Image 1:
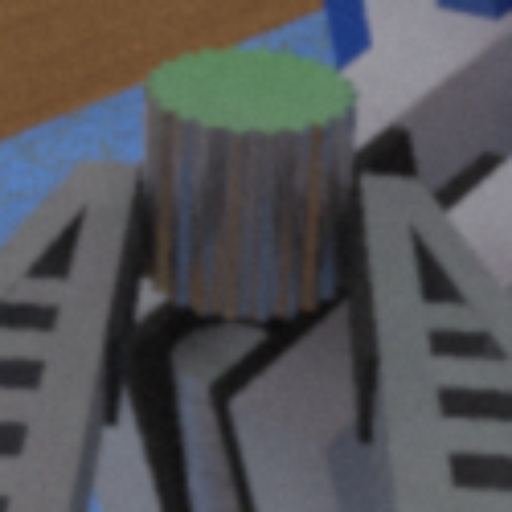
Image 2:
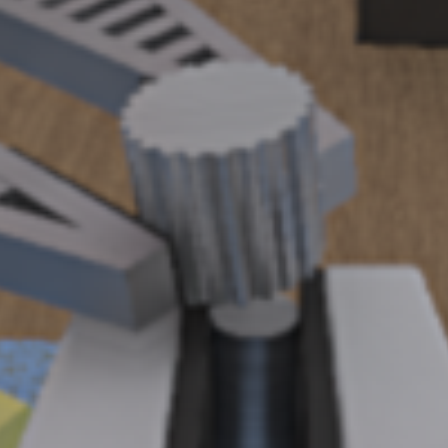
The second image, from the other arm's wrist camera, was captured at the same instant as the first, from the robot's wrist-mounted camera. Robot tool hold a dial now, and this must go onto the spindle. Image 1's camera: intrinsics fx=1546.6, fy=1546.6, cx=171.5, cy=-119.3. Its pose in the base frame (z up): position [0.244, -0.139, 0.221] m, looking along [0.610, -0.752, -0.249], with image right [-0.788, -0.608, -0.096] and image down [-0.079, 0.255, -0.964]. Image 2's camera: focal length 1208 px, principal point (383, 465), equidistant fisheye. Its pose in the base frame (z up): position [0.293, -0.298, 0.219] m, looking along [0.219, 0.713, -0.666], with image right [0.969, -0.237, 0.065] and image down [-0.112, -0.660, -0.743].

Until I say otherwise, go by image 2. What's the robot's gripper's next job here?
Swing the dial's tail end 6° right and 5° away from the camera, pivoting on its leading end. Move the dial 0.16 cm right and 0.14 cm away from the camera. Then slide it straight on.
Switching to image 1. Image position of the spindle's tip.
(223, 352)
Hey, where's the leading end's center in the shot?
(242, 265)
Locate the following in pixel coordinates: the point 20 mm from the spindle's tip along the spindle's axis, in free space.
(191, 93)
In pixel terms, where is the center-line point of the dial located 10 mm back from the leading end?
(248, 134)
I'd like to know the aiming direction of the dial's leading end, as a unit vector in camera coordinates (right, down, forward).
[-0.03, 0.96, 0.27]
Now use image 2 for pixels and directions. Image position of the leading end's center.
(236, 250)
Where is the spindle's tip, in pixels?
(254, 312)
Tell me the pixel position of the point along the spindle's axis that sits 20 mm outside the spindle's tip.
(258, 92)
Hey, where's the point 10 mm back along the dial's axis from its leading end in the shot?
(221, 144)
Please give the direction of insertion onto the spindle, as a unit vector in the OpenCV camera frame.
[-0.07, 0.76, 0.65]
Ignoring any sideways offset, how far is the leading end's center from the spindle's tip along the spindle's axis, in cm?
0.68 cm
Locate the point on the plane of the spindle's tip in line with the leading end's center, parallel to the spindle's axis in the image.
(236, 321)
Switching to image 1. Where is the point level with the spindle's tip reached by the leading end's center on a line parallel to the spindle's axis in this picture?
(252, 350)
